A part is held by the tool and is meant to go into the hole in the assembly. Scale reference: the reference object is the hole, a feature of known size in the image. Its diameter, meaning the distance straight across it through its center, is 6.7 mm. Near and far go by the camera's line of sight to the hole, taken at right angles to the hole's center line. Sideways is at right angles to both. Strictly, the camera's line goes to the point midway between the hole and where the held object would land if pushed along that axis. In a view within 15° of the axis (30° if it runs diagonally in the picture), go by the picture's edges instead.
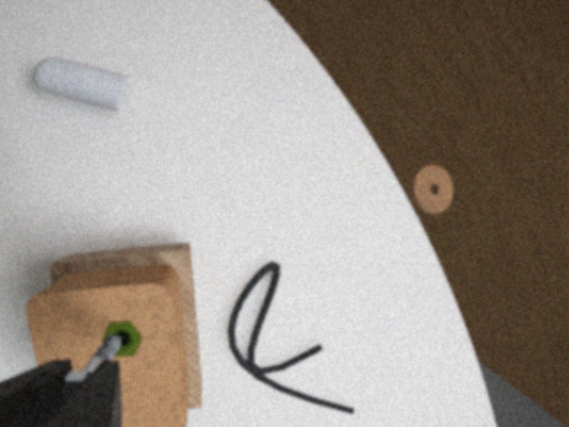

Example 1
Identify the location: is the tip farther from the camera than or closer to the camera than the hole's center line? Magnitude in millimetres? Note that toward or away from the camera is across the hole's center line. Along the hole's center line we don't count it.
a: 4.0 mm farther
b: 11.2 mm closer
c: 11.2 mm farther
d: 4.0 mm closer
d
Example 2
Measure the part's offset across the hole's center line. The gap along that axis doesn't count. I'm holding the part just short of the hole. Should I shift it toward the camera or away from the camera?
I should shift it away from the camera.
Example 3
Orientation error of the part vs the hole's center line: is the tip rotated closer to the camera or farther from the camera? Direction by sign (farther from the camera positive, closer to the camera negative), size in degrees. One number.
1
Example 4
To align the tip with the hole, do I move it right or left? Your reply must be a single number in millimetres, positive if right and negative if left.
2.5
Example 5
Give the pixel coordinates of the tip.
(113, 341)
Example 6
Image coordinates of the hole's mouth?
(121, 339)
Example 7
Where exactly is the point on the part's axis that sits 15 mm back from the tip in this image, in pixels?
(103, 356)
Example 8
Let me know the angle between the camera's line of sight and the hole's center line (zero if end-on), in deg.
23
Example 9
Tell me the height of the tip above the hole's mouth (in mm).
15.0
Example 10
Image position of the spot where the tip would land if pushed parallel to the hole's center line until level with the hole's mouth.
(121, 329)
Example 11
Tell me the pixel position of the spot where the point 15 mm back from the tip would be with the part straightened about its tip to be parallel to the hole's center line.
(104, 357)
